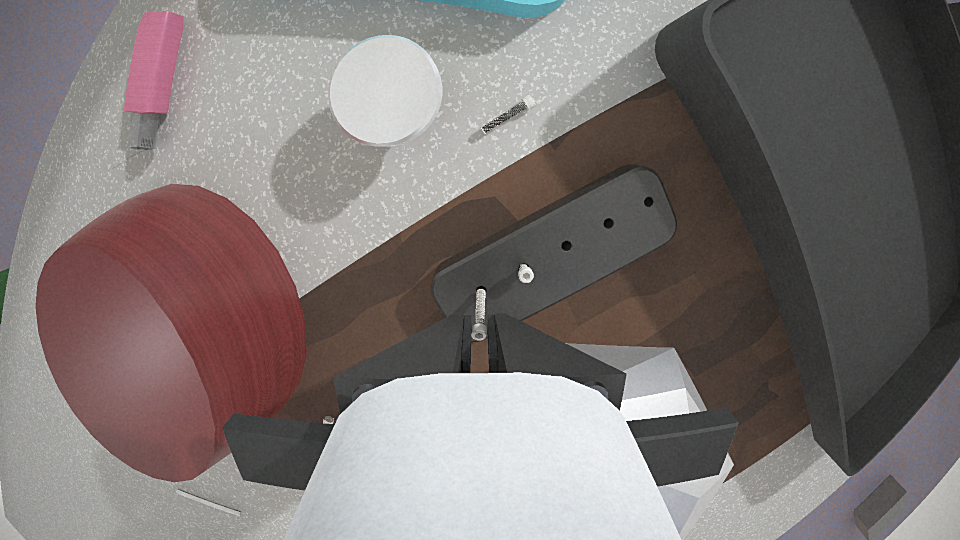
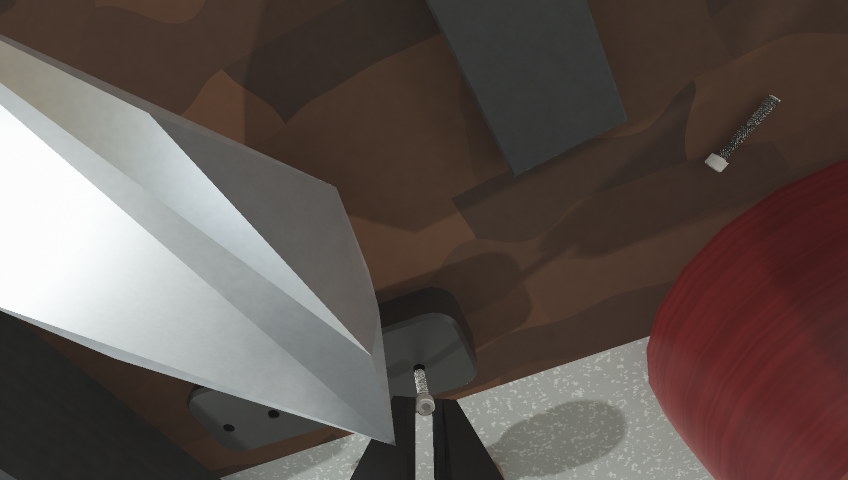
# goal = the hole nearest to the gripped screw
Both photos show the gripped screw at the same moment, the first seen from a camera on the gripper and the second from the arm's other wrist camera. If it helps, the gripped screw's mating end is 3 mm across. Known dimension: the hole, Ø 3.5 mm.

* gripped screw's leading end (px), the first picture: (481, 292)
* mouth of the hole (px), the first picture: (481, 291)
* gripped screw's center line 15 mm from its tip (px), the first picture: (479, 324)
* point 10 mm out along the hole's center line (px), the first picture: (481, 302)
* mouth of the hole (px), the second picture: (419, 369)
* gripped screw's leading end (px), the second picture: (419, 373)
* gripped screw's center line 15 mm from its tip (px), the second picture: (423, 398)
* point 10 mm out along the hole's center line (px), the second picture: (419, 395)
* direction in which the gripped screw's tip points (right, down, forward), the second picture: [-0.09, -0.17, 0.98]
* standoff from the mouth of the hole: 1.6 mm
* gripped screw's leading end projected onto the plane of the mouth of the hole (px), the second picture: (419, 369)
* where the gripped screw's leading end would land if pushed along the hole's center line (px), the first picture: (481, 290)
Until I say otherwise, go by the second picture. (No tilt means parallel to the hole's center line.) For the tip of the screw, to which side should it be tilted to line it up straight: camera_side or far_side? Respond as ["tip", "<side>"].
["tip", "camera_side"]
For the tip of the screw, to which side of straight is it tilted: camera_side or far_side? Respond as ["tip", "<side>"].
["tip", "far_side"]
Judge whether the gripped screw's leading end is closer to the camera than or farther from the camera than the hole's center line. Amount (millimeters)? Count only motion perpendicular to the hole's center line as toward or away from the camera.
0.2 mm farther
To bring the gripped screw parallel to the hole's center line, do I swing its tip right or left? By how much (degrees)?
4° right
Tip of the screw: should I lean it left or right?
Right.
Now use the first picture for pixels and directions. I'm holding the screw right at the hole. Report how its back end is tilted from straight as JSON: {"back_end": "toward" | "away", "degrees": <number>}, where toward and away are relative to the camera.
{"back_end": "away", "degrees": 21}
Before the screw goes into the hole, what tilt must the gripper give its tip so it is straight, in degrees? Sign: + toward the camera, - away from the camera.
-21°
